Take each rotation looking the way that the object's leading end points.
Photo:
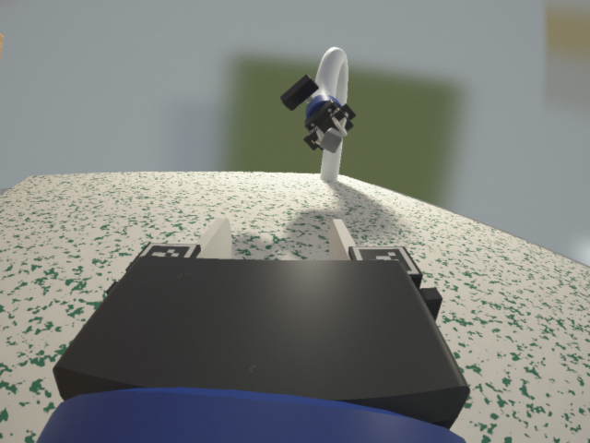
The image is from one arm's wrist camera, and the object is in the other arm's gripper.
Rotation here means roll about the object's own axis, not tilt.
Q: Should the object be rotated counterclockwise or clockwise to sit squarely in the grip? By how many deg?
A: Counterclockwise, 23 degrees

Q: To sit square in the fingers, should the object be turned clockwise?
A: No
